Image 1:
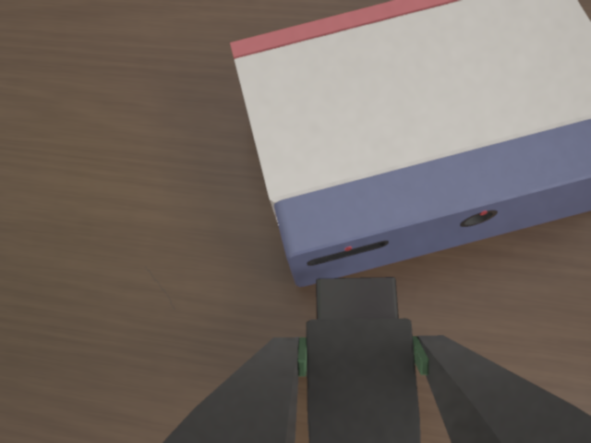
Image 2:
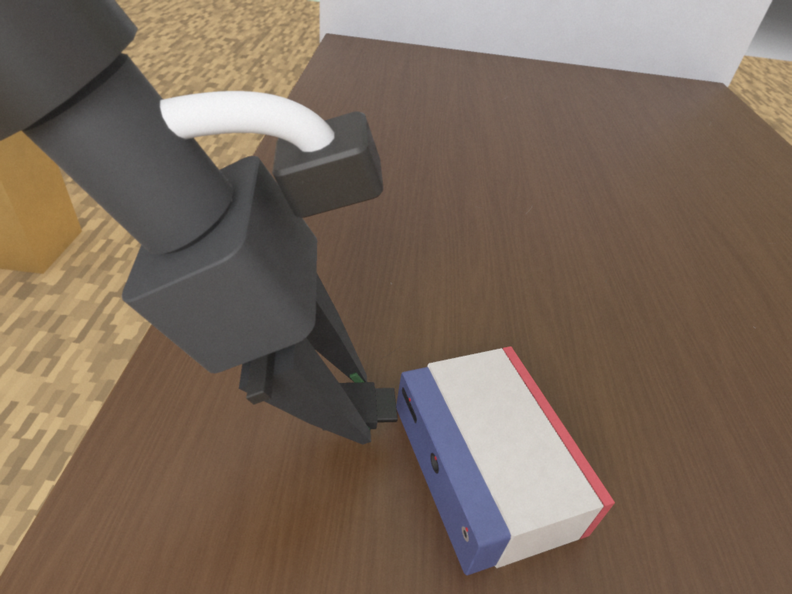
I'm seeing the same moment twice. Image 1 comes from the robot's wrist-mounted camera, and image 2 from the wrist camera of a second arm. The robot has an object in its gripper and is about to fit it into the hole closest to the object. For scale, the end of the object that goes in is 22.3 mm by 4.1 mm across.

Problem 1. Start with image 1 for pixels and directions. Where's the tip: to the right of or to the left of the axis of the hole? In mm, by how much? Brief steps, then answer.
Tip at (355,279), hole at (347,253)
Gap along the axis ≈ 8.8 mm
Pushed straight in, it lands at (346,250)
Its miss has a component of 0.3 px to the left
Scale that way ≈ 3.46 px/mm
Offset = 0.3 / 3.46 = 0.1 mm
Final answer: left, 0.1 mm
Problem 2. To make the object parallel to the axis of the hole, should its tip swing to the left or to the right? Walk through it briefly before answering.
Tip at (355,279)
30 mm back along its center line: (361,392)
If it were straight, that would be at (388,388)
The difference has a component of 27.4 px to the left
At about 3.86 px/mm, that's 27.4 / 3.86 = 7.1 mm
Its rear end leans asin(7.1 / 30) = 14° that way, so its tip points to the right
Final answer: left
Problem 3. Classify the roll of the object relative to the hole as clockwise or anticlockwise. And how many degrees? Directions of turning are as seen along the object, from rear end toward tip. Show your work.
Across its tip, its midline runs from (315,279) to (395,278)
Matched to the hole, that would run from (315,280) to (395,278)
So it's rolled about 2° clockwise
Final answer: clockwise, 2°
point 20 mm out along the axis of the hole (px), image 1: (367,319)
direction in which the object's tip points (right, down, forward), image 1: [-0.01, -0.94, 0.35]
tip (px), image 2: (395,404)
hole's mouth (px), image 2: (409,404)
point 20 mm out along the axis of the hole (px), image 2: (377,412)
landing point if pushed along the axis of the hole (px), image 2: (409,401)
